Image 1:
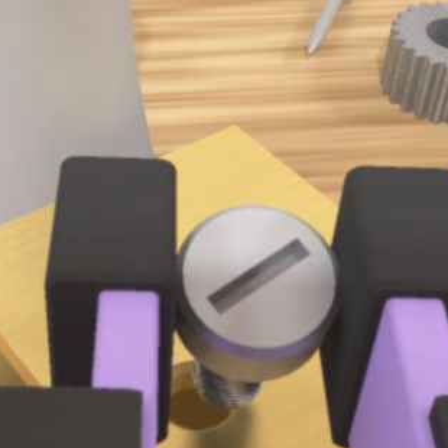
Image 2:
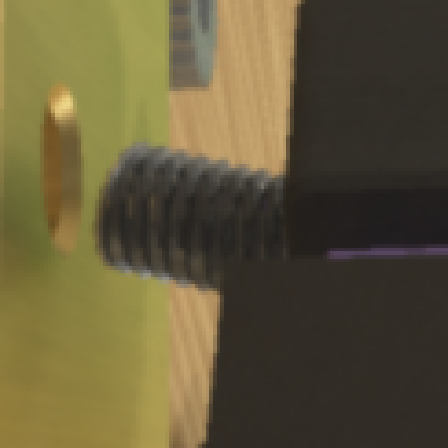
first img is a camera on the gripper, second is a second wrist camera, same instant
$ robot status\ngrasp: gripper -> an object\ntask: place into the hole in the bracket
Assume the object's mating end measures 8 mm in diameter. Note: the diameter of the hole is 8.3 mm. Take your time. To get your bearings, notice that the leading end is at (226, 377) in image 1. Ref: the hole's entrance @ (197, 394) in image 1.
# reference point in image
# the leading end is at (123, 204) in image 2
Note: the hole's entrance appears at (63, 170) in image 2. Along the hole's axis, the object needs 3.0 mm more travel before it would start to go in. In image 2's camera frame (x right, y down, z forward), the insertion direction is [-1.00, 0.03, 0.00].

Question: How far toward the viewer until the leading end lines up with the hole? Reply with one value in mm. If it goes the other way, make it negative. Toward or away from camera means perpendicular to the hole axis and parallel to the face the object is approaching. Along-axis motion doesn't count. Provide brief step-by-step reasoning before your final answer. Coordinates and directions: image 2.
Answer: Image 2: leading end at (123, 204), hole at (63, 170)
Image 1: leading end at (226, 377), hole at (197, 394)
Let g be the gap along the axis, d the offset away from image 2's camera, and s the offset downward in image 2
s ≈ 2.2 mm
In image 2 it looks 3.4 mm out along the axis: 0.97 g + 0.22 d = 3.4
In image 1 it looks 3.1 mm across the axis (right is positive): 0.6 d + 0.8 s = 3.1
Solving: g = 3.0 mm, d = 2.2 mm
Answer: 2.2

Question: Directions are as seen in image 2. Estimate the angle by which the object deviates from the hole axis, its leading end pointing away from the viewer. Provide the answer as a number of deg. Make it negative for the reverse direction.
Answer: 14

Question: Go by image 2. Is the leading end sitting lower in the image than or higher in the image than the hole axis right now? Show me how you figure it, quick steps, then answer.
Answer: Leading end at (123, 204), hole at (63, 170)
Gap along the axis ≈ 3.0 mm
Pushed straight in, it lands at (73, 206)
Its miss has a component of 36.7 px toward the bottom of the picture
Scale that way ≈ 17.01 px/mm
Offset = 36.7 / 17.01 = 2.2 mm
Answer: lower

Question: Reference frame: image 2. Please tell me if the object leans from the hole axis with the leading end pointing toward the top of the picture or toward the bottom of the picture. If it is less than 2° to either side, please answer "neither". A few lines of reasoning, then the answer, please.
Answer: Leading end at (123, 204)
10 mm back along its center line: (280, 241)
If it were straight, that would be at (293, 199)
The difference has a component of 40.9 px toward the bottom of the picture
At about 17.02 px/mm, that's 40.9 / 17.02 = 2.4 mm
Its rear end leans asin(2.4 / 10) = 14° that way, so its leading end points toward the top of the picture
Answer: up
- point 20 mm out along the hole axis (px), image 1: (209, 272)
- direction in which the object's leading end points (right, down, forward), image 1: [-0.08, 0.48, 0.87]
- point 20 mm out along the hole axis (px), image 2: (410, 158)
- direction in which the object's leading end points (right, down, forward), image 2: [-0.95, -0.21, 0.24]
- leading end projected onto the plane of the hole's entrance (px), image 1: (224, 393)

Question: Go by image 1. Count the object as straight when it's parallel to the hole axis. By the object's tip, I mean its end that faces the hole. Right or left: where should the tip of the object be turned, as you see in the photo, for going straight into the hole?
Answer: right

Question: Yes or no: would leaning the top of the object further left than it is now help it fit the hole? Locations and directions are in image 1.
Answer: yes

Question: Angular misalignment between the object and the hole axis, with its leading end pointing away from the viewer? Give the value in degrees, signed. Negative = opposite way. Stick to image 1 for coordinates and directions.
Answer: 19

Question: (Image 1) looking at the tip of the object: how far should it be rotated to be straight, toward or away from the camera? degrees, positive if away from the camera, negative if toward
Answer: -19°
